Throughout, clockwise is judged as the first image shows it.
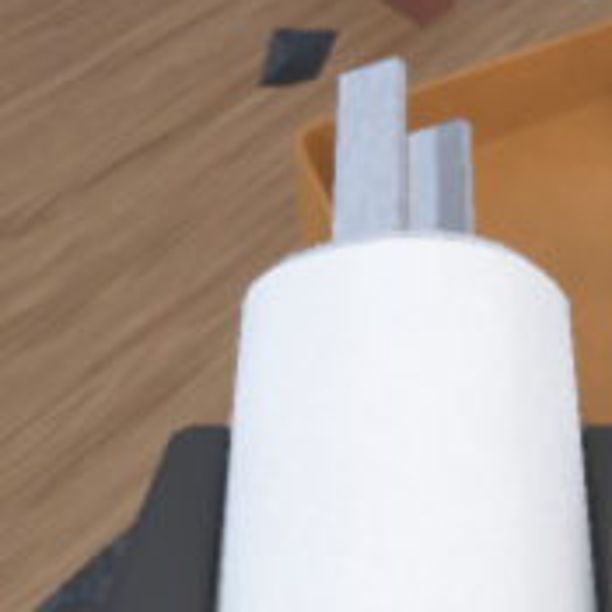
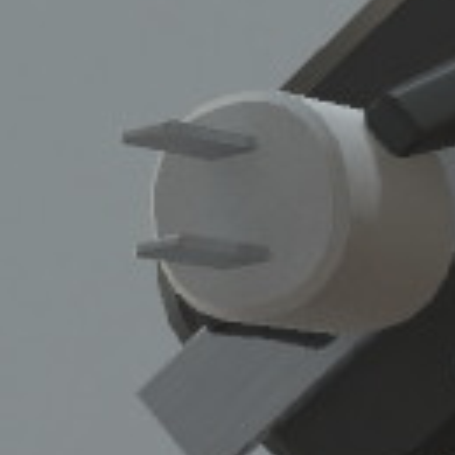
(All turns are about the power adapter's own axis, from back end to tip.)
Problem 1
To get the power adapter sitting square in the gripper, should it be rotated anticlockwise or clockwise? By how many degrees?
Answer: clockwise, 30°
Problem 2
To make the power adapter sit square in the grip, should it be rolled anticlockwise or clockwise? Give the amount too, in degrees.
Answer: clockwise, 30°
